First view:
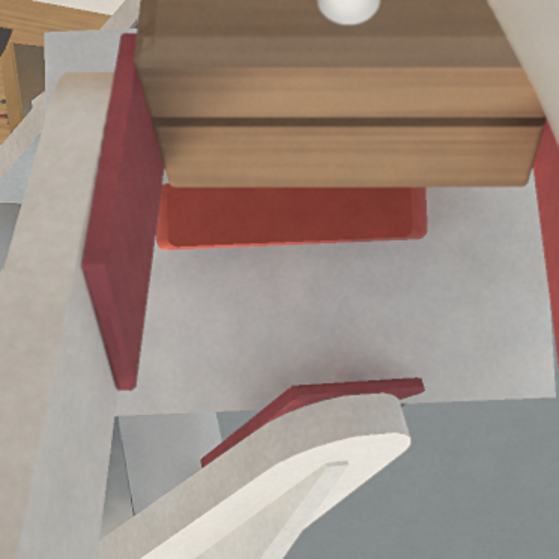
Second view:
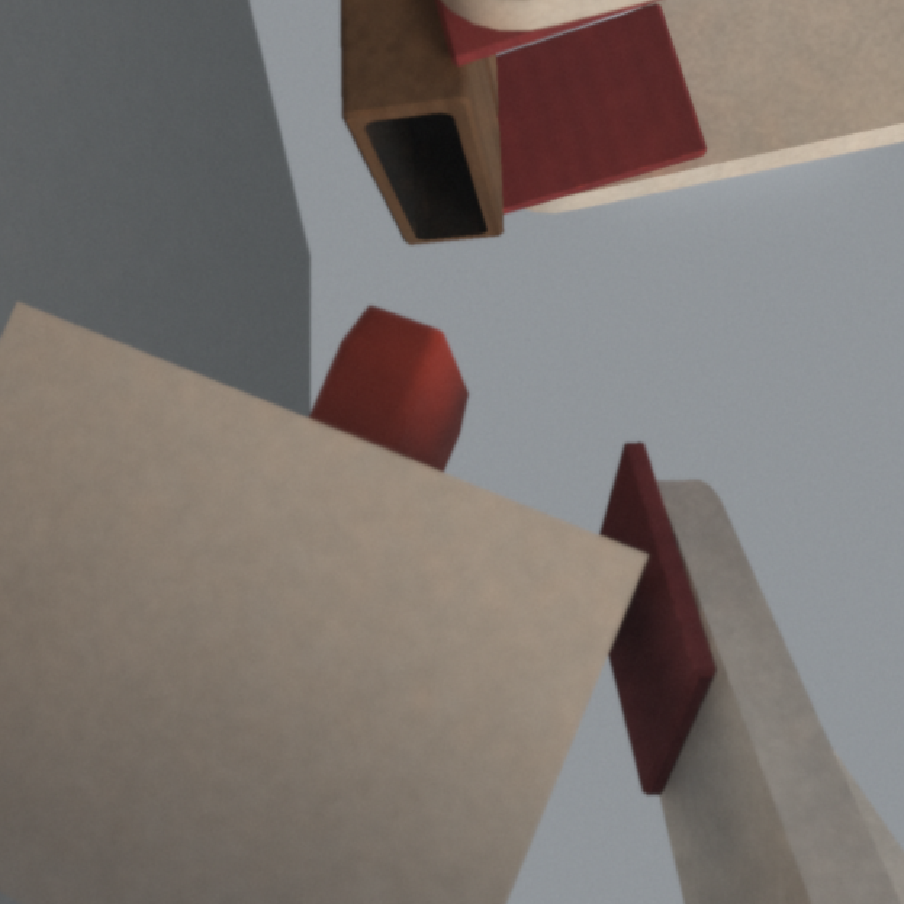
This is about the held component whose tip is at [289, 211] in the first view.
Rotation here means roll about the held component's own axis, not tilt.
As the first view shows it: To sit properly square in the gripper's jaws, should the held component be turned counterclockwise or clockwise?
Counterclockwise
